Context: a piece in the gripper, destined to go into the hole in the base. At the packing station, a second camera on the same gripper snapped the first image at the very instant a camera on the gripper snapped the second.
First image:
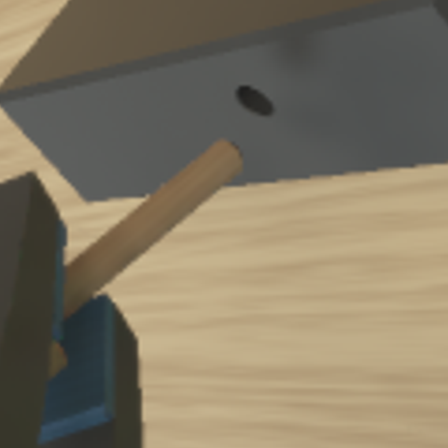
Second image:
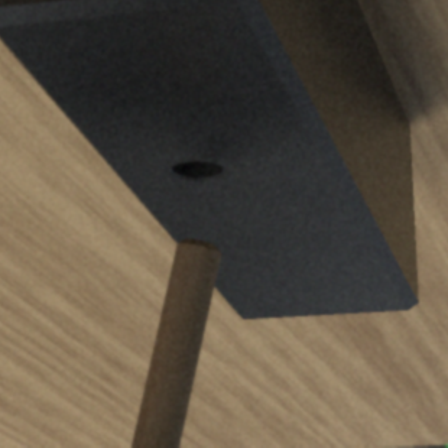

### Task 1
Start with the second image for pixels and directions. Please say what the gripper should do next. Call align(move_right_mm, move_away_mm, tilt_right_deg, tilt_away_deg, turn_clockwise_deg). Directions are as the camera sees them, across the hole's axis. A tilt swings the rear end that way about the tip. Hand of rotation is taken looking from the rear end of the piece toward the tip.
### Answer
align(-0.4, 1.3, 12, -9, 0)
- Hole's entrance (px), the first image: [254, 102]
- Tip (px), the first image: [233, 152]
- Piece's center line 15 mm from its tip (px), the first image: [143, 227]
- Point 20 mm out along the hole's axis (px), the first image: [170, 230]
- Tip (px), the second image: [200, 242]
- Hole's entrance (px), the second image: [197, 171]
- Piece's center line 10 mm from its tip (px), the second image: [177, 346]
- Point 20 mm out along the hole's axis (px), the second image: [194, 374]
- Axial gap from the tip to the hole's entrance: 0.77 cm
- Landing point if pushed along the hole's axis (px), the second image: [201, 166]
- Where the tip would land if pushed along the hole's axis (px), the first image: [264, 105]
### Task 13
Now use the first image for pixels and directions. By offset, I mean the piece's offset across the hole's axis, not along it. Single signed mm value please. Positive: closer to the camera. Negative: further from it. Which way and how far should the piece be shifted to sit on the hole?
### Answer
-0.7
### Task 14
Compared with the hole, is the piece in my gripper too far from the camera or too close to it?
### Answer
It's too close to the camera.
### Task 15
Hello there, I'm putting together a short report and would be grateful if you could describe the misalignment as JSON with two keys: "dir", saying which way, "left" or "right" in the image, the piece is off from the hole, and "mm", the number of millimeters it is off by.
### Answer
{"dir": "right", "mm": 1.2}
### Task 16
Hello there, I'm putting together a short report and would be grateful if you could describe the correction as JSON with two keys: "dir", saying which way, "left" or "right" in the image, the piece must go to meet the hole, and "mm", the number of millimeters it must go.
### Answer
{"dir": "left", "mm": 1.2}
